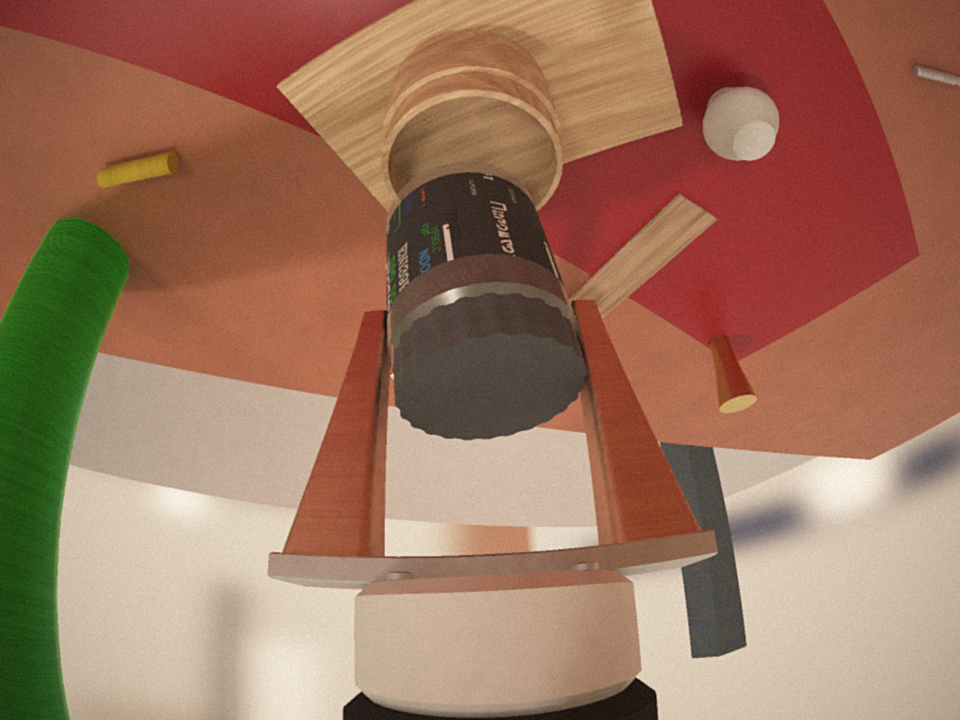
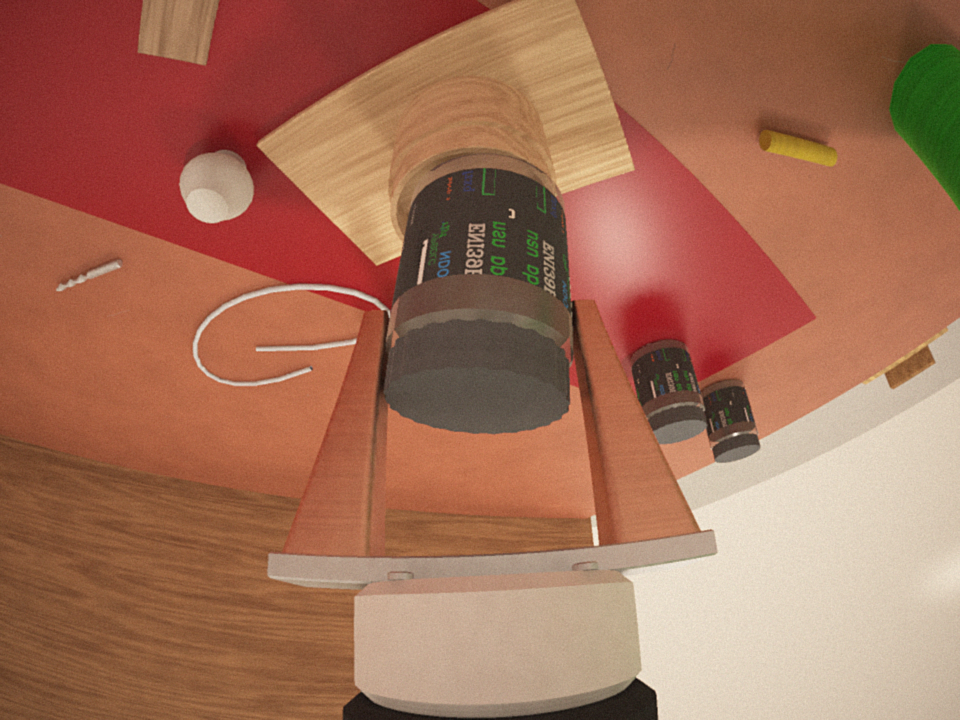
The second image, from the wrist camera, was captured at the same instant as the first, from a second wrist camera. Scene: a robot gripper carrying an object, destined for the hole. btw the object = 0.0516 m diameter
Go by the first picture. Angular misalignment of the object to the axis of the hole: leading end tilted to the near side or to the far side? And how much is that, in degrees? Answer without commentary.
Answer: 5.0 degrees to the far side
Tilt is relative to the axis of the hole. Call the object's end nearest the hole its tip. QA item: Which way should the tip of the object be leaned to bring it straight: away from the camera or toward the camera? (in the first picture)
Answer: The tip should be leaned 5.0° toward the camera.
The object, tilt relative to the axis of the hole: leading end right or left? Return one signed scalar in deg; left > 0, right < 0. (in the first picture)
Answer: 5.5
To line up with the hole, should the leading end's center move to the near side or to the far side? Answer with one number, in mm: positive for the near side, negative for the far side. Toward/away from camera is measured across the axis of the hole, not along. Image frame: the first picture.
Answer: 13.8
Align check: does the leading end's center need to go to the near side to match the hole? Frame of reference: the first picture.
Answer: Yes
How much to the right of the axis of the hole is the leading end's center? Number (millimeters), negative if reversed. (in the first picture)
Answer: -4.7
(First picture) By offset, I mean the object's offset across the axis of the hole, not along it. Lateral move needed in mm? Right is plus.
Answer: 4.7 mm
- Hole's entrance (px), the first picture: [472, 170]
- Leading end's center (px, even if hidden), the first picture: [461, 222]
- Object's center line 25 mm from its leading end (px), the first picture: [469, 270]
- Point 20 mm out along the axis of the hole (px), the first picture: [474, 206]
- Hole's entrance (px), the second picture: [473, 215]
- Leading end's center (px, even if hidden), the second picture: [488, 207]
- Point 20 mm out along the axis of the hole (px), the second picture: [475, 253]
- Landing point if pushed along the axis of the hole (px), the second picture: [486, 186]
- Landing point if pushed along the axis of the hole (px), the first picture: [460, 200]
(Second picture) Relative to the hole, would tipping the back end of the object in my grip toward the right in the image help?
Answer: Yes
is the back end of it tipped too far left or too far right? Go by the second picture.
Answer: left
